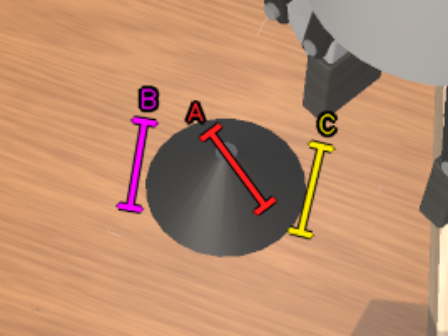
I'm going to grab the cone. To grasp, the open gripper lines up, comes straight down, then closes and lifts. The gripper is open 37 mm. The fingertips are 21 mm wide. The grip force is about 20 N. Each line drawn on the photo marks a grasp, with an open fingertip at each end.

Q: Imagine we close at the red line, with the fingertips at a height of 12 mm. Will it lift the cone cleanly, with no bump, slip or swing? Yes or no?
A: No
